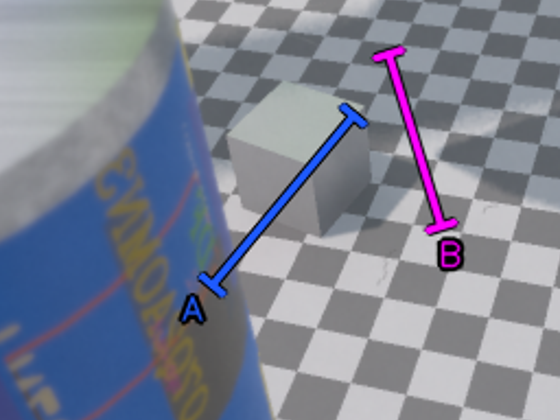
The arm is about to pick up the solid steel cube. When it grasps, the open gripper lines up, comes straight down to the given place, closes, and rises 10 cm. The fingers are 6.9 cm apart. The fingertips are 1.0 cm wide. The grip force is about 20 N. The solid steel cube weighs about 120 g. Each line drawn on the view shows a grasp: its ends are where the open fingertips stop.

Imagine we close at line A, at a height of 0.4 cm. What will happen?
It's held firmly, and lifts cleanly.
